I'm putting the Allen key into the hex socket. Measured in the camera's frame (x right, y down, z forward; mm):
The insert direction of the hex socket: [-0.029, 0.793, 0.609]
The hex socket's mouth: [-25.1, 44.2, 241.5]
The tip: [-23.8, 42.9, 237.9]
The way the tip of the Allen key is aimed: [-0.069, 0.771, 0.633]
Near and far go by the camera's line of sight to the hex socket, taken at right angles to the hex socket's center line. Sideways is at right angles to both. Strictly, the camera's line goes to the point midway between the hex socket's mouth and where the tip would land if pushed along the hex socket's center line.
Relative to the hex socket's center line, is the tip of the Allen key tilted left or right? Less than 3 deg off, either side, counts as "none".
none
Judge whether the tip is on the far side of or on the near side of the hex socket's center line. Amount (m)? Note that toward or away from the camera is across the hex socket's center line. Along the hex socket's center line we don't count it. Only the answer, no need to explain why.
Near side, 0.0021 m
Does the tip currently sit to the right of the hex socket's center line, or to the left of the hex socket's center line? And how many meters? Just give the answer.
Right, 0.0010 m
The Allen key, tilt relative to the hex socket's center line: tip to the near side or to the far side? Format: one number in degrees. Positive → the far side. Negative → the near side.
2
